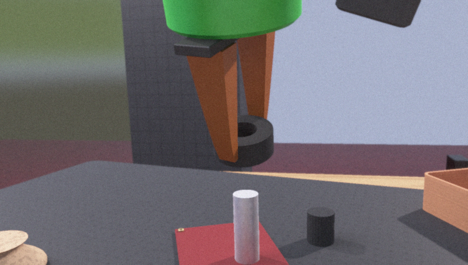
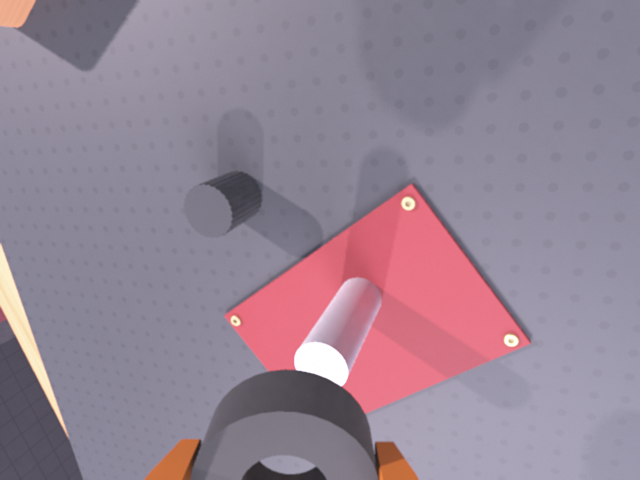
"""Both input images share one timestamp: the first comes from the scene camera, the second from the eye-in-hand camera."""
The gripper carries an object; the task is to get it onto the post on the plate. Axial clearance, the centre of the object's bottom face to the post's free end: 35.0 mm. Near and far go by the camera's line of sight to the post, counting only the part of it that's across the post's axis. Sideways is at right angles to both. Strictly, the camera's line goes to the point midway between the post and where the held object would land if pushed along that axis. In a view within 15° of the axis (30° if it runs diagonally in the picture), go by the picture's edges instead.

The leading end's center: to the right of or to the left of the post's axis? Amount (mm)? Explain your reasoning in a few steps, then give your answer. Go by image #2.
Leading end at (290, 441), post at (320, 367)
Gap along the axis ≈ 35.0 mm
Pushed straight on, it lands at (330, 365)
Its miss has a component of 8.2 px right
Scale that way ≈ 2.93 px/mm
Offset = 8.2 / 2.93 = 2.8 mm
=> 2.8 mm right
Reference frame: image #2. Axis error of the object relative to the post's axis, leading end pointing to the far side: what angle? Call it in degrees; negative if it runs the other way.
+14
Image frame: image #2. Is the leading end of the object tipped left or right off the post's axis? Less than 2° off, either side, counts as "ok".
Left
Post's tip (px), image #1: (245, 193)
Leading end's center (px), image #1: (243, 150)
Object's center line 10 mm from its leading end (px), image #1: (243, 138)
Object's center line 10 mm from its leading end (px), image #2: (287, 468)
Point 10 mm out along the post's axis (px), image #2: (310, 385)
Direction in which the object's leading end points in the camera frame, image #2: [0.01, -0.25, 0.97]
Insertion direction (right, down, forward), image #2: [0.34, -0.34, 0.88]
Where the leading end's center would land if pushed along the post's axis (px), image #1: (245, 195)
